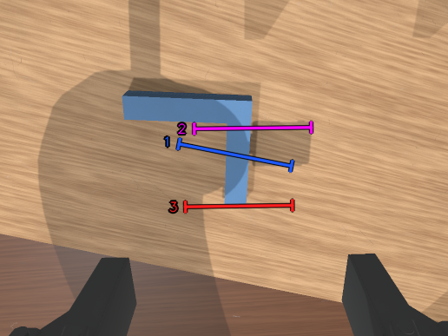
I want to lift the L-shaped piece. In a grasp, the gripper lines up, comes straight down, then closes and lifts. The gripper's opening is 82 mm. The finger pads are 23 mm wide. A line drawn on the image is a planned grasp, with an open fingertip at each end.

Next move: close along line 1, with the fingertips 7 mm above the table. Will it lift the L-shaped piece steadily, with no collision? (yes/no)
yes
